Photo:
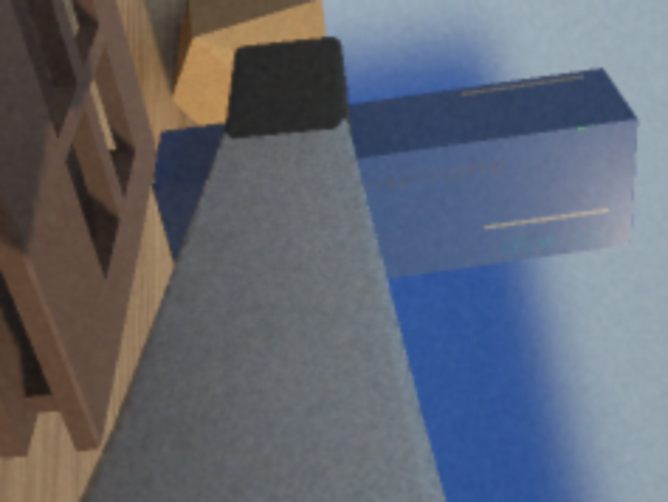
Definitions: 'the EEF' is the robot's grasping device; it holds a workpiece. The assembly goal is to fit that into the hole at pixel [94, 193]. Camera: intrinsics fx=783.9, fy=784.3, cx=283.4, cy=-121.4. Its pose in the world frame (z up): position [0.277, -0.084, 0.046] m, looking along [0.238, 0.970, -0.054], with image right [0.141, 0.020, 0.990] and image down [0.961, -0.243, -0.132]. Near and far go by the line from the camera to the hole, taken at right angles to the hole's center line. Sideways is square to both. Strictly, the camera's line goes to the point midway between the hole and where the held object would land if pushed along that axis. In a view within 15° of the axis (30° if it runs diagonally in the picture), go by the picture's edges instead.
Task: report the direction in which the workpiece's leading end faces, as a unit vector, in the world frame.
[0.01, -0.04, -1.00]
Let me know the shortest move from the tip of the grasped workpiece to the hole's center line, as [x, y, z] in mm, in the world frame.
[-1.2, 5.0, 0.0]
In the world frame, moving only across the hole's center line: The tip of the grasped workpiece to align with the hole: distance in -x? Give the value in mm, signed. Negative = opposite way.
1.2
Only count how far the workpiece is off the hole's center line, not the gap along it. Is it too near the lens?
Yes
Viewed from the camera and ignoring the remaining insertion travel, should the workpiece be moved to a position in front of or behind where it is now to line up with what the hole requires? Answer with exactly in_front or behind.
behind
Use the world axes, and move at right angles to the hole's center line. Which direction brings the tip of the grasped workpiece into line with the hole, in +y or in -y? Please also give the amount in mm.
+y, 5.0 mm
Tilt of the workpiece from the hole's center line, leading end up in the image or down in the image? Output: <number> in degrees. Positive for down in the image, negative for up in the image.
2
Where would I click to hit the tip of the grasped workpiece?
[172, 219]
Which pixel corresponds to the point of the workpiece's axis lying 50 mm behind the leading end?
[591, 159]
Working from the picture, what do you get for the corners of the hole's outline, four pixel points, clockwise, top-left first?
[84, 105], [120, 219], [105, 281], [65, 162]
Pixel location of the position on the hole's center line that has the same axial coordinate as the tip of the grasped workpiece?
[177, 183]
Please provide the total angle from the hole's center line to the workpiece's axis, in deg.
2°
